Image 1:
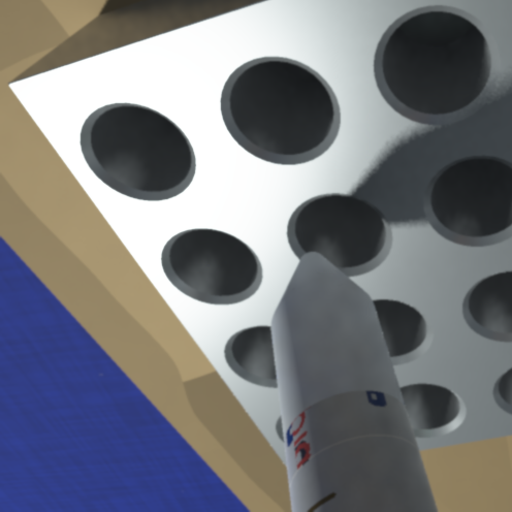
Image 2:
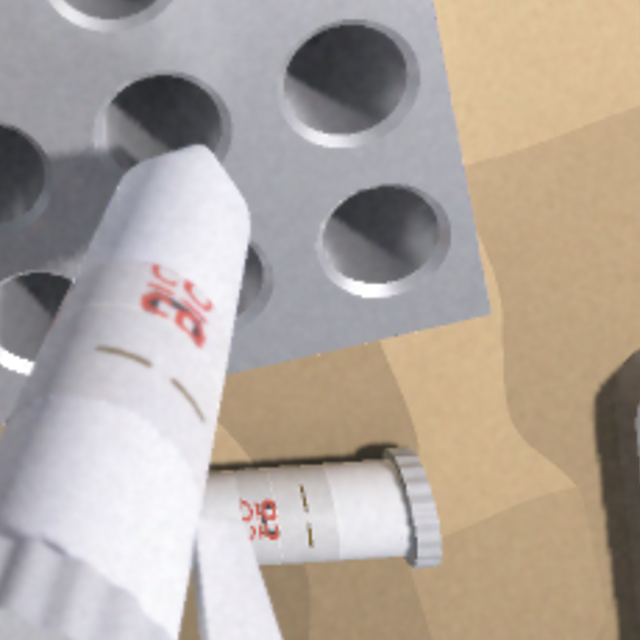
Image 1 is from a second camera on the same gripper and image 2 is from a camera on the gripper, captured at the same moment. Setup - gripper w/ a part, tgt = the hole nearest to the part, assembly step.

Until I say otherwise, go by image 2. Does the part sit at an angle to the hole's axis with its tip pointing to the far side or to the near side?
Far side

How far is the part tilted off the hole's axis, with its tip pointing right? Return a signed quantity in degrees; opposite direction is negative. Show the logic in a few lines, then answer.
Tip at (198, 158)
50 mm back along its center line: (149, 313)
If it were straight, that would be at (242, 329)
The difference has a component of 88.2 px left
At about 6.55 px/mm, that's 88.2 / 6.55 = 13.5 mm
Its rear end leans asin(13.5 / 50) = 16° that way, so its tip points right
Final answer: +16

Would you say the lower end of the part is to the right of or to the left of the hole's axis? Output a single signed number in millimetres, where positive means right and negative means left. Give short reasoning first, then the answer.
Tip at (198, 158), hole at (162, 133)
Gap along the axis ≈ 10.5 mm
Pushed straight in, it lands at (192, 133)
Its miss has a component of 28.9 px right
Scale that way ≈ 4.62 px/mm
Offset = 28.9 / 4.62 = 6.3 mm
Final answer: +6.3
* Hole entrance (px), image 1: (339, 237)
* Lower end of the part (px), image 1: (311, 261)
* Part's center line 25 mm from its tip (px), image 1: (325, 327)
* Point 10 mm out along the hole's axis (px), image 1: (335, 259)
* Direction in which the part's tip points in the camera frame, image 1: [-0.26, -0.56, 0.79]
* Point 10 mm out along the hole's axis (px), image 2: (167, 157)
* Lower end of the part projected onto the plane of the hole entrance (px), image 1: (317, 237)
